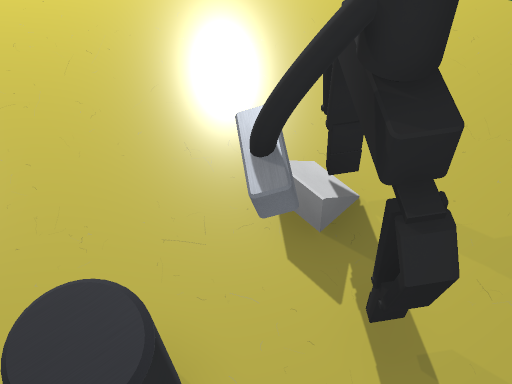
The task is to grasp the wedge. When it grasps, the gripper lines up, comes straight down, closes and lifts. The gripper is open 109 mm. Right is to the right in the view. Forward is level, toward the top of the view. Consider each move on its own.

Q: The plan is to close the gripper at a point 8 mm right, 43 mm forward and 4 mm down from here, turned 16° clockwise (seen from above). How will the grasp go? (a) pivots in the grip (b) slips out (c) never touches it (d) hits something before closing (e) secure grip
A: c

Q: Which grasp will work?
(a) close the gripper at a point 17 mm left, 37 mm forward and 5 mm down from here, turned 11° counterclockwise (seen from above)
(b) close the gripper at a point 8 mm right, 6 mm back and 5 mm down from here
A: (a)

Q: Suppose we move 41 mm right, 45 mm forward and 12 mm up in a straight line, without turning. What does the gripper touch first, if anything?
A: Nothing

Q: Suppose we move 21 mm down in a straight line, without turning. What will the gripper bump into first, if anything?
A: The wedge
